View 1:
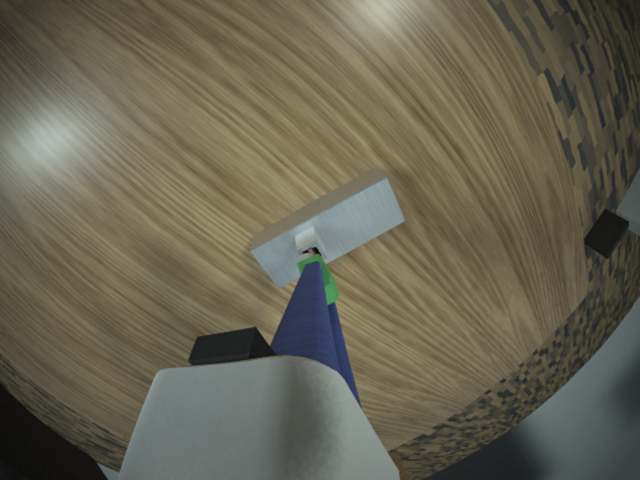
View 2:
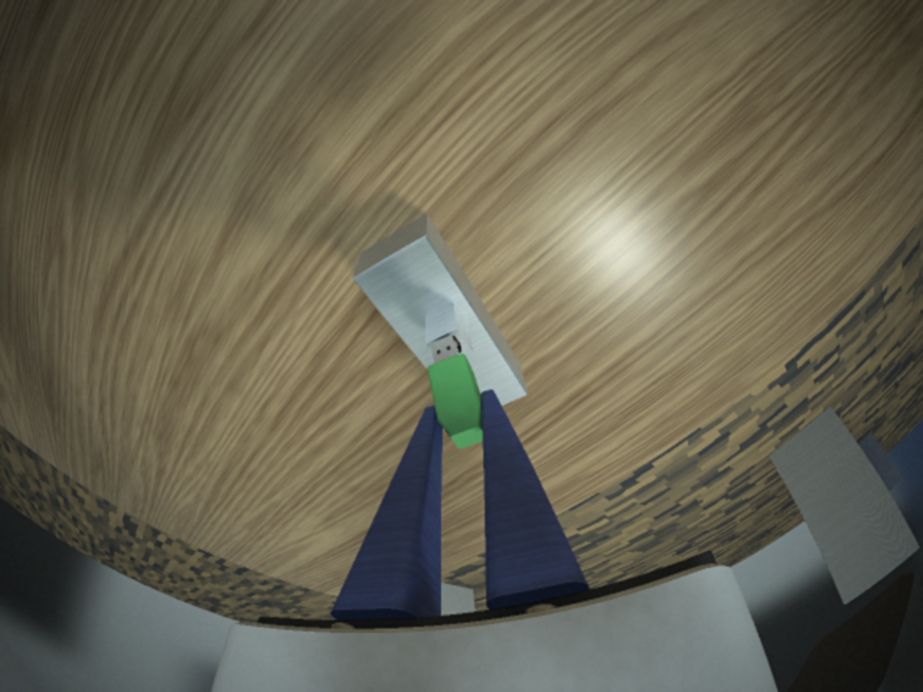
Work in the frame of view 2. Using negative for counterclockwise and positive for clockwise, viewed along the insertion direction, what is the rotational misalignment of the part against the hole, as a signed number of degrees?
+9°
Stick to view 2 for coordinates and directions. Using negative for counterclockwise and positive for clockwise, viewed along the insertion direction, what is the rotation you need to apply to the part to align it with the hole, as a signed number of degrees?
-9°
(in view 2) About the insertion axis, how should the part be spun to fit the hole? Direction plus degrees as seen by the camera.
CCW 9°
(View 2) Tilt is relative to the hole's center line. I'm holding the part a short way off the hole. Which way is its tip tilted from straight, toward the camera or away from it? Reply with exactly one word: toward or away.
toward
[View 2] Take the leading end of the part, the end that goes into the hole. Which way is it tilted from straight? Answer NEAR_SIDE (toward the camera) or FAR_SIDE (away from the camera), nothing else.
NEAR_SIDE
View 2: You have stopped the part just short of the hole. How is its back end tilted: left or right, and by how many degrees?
Right, 8°
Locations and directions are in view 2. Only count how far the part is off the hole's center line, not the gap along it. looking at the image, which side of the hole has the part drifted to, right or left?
left
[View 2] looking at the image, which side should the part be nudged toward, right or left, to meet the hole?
right
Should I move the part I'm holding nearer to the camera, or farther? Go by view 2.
I should move it farther.
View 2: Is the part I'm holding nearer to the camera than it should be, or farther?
It's nearer than it should be.
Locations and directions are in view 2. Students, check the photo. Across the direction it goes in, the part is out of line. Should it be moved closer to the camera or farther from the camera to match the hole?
Farther
